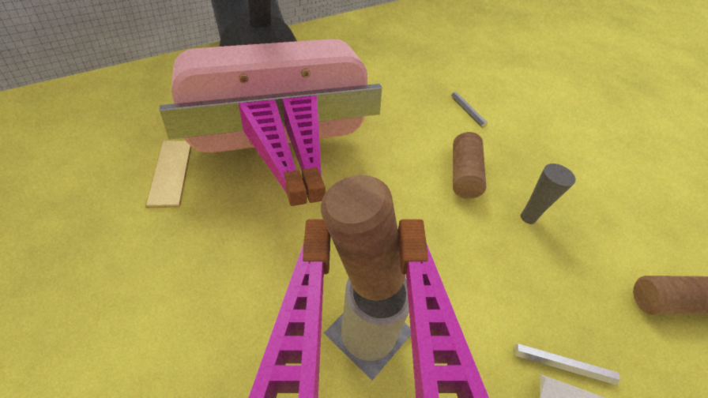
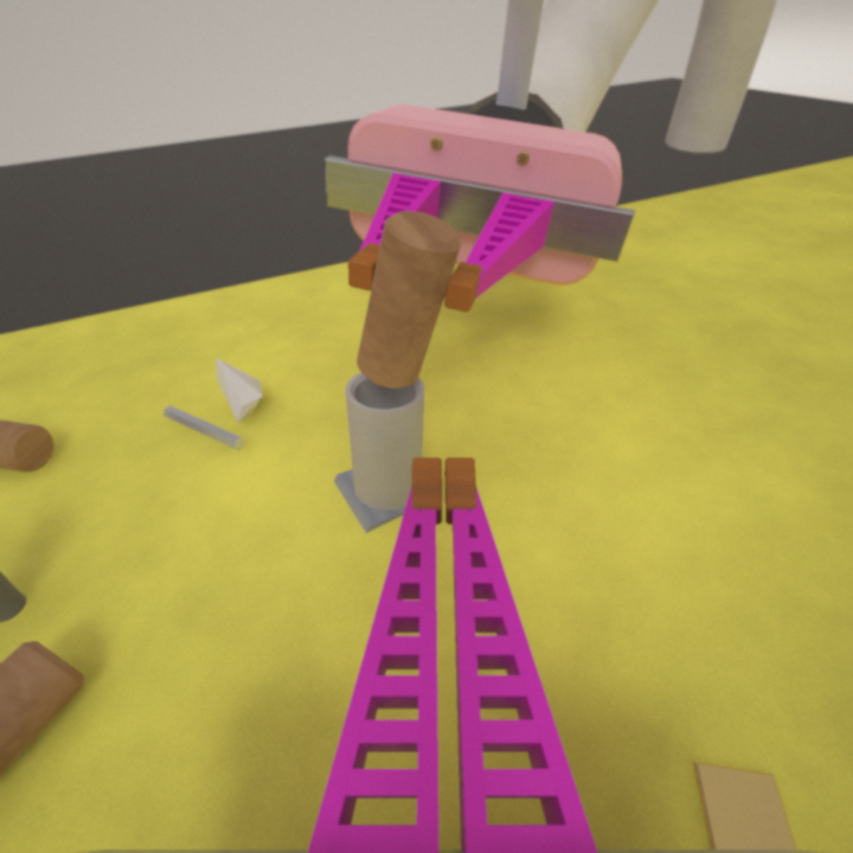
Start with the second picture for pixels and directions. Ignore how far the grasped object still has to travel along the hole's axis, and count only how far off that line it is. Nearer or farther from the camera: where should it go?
farther

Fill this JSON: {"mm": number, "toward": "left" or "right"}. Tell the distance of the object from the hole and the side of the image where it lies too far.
{"mm": 0.8, "toward": "right"}

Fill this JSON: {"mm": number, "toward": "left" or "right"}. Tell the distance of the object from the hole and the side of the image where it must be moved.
{"mm": 0.8, "toward": "left"}

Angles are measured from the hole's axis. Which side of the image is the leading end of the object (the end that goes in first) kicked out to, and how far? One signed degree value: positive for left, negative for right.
13°

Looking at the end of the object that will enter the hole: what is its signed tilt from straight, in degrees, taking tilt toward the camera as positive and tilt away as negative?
-6°

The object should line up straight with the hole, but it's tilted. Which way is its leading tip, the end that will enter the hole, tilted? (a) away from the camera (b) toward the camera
a

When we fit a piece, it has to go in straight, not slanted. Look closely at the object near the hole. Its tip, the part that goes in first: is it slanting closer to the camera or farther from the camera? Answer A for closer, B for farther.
B
